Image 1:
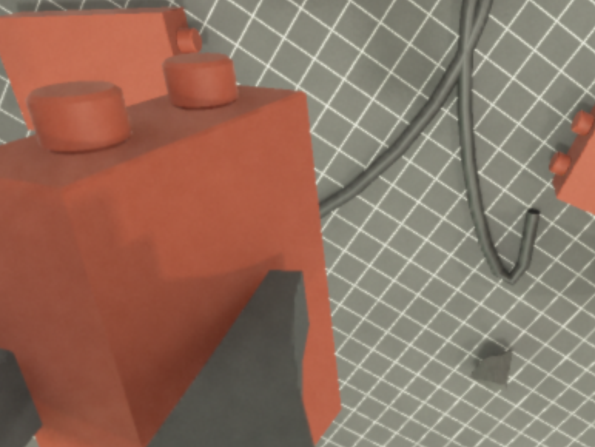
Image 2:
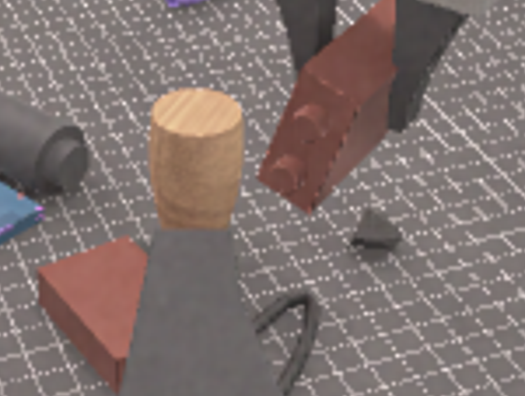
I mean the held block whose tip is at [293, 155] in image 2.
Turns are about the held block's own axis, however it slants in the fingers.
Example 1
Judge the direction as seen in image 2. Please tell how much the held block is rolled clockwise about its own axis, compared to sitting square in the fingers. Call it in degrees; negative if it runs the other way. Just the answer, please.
17
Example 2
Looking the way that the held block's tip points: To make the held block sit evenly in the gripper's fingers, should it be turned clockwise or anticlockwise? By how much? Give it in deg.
Clockwise, 17°
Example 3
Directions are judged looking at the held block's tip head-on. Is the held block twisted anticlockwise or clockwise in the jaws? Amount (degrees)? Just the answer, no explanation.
Clockwise, 17°
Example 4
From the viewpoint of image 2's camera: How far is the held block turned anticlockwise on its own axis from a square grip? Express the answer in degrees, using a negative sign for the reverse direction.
-17
